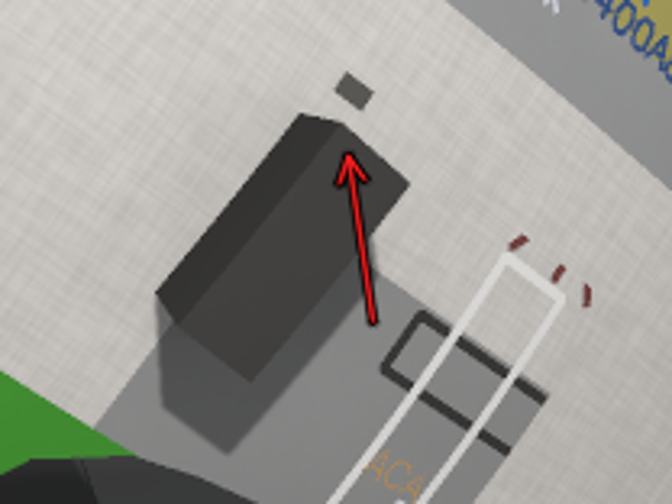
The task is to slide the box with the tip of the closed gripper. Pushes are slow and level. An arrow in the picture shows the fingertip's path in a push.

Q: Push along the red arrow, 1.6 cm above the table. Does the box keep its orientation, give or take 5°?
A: No
